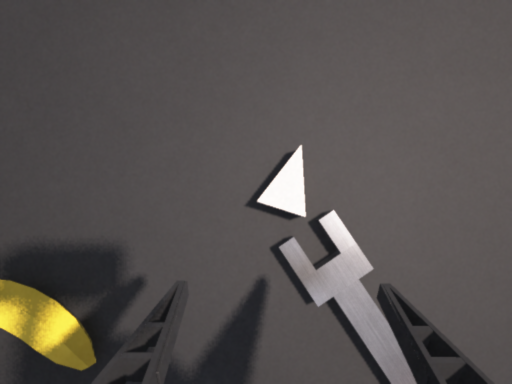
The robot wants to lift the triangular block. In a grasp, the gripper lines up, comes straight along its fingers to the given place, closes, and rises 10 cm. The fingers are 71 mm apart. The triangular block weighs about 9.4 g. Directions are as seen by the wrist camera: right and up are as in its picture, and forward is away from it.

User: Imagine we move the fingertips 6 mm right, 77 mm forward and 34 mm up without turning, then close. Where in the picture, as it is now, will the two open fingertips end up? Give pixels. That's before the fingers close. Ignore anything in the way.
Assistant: (224, 195) and (336, 197)

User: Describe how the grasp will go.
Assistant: It's held firmly, and lifts cleanly.

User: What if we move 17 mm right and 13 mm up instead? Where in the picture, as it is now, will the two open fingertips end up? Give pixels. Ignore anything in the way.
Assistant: (234, 253) and (424, 255)

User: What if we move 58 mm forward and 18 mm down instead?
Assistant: (211, 286) and (336, 288)

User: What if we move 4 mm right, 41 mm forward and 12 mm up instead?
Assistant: (215, 239) and (353, 240)

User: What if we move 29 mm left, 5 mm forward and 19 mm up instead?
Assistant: (115, 235) and (297, 237)
